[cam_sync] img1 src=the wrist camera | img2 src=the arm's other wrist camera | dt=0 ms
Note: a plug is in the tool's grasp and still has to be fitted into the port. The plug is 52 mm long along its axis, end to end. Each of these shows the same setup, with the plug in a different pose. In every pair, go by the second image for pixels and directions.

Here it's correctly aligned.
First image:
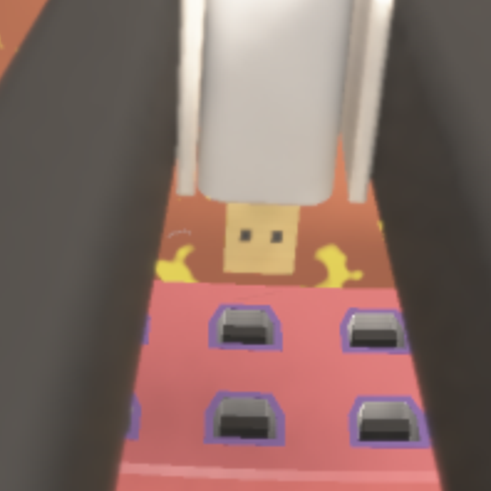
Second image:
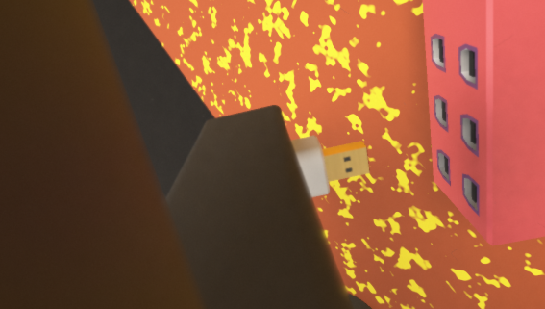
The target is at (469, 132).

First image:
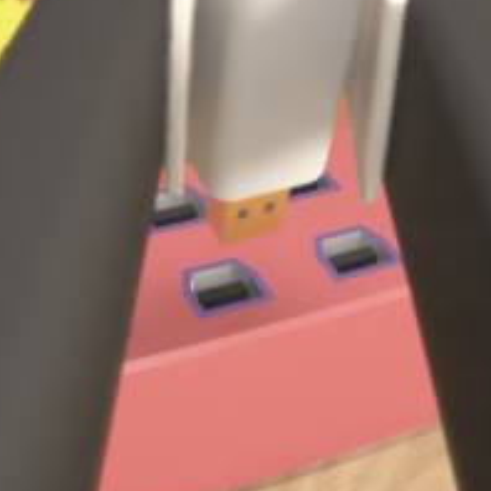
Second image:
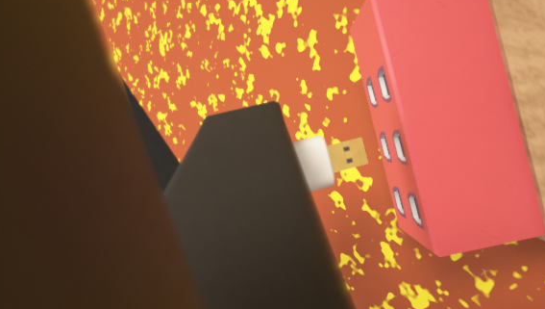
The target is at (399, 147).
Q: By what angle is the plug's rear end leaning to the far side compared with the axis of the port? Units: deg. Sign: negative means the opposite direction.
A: -15
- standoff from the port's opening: 11 mm

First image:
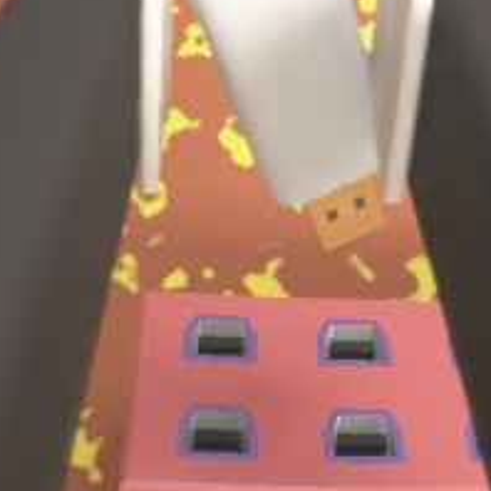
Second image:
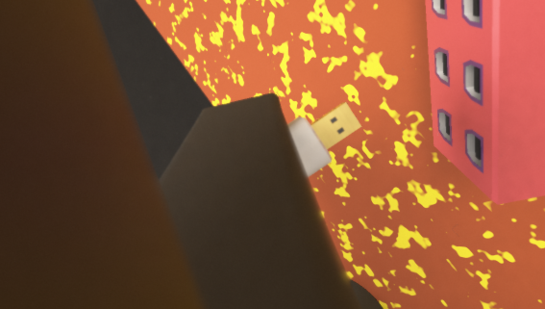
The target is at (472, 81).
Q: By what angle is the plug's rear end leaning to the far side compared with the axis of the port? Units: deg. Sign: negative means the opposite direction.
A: -4
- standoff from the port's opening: 29 mm

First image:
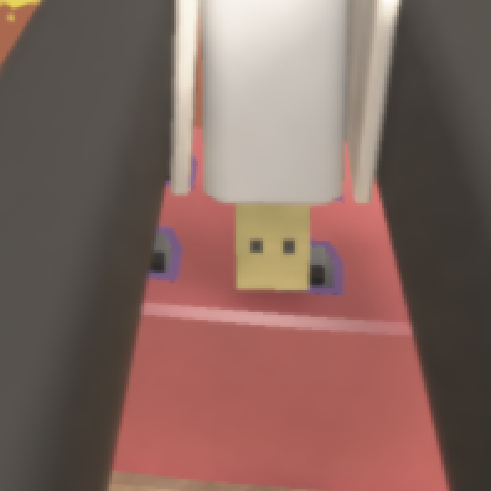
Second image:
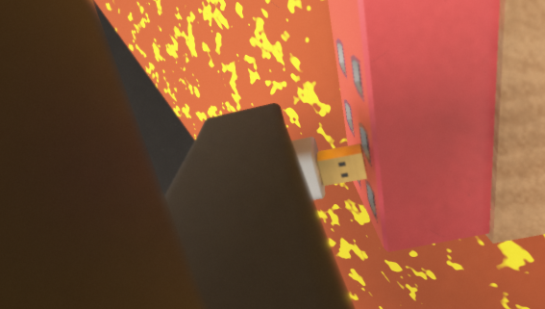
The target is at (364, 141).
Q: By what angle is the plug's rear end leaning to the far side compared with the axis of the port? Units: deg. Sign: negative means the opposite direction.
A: 10
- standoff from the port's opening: 1 mm

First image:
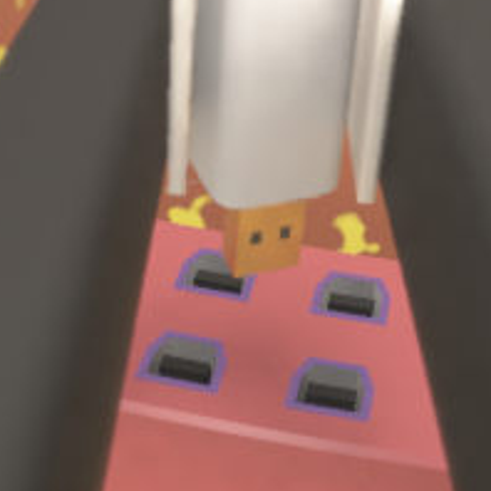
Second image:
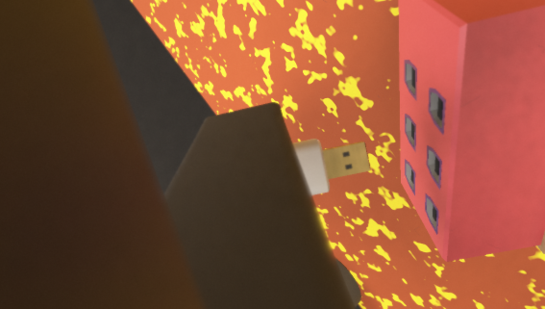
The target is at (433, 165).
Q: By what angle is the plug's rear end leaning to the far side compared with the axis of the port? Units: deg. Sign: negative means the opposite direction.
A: 0
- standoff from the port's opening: 19 mm
